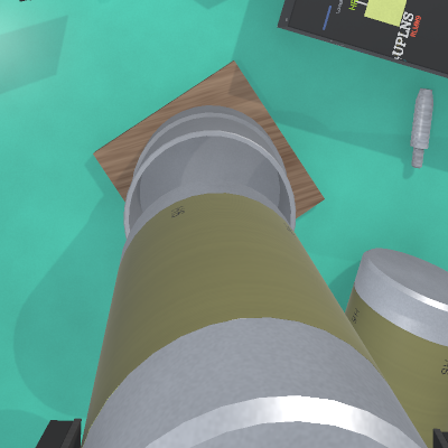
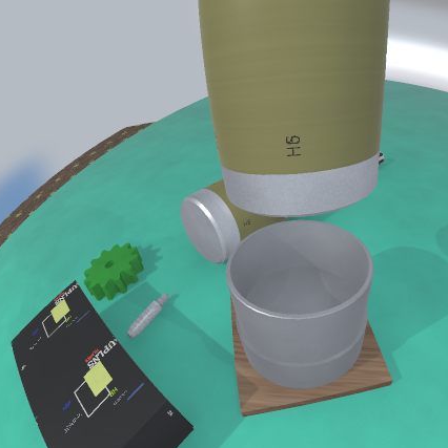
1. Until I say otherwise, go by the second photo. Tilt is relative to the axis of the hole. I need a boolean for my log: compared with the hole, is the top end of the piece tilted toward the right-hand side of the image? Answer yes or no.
no

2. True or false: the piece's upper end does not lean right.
true

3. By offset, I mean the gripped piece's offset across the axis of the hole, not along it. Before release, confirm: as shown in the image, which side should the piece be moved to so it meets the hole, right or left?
Left

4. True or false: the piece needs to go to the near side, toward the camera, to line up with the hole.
True

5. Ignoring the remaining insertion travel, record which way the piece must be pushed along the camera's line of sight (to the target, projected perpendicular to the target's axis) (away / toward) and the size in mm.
Toward, 3 mm

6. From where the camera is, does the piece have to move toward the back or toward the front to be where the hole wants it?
front

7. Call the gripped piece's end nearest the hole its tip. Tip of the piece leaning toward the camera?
Yes

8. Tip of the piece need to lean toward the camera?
No
